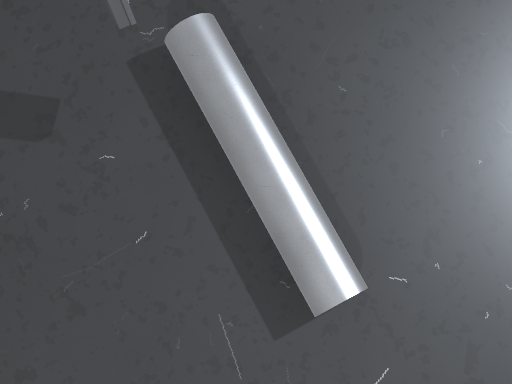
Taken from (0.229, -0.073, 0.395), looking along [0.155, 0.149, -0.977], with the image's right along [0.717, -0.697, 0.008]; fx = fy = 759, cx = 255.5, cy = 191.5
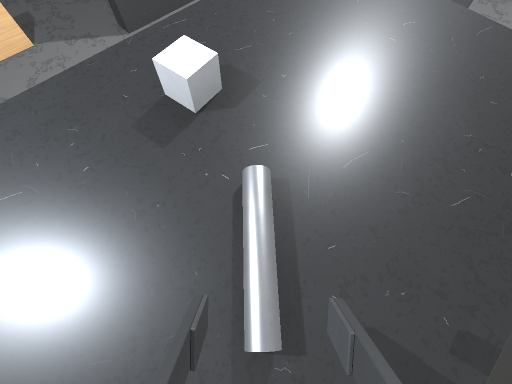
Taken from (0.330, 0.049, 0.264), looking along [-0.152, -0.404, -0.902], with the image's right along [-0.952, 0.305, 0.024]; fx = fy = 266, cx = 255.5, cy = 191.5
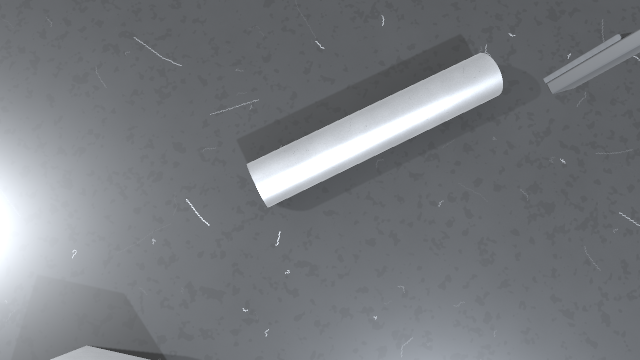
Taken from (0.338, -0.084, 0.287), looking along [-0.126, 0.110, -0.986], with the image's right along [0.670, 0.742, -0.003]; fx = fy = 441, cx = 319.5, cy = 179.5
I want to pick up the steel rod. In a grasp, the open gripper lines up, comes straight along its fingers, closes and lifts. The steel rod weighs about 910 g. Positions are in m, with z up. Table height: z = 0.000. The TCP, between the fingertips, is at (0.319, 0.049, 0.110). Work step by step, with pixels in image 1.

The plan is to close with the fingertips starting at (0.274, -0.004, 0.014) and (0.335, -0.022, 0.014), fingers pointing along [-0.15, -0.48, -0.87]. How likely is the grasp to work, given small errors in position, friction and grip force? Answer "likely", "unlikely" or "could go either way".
Open fingertips: (220, 196) and (328, 142)
Their height above the table: 0.014 m
Way in: clear.
The fingers overlap it by 0.024 m from their tips.
Width at the pads: 0.029 m
Once gripped, the pads press on it head-on.
Weight: about 910 g
Center of mass: (262, 161)
The pads can hold that.
Answer: likely
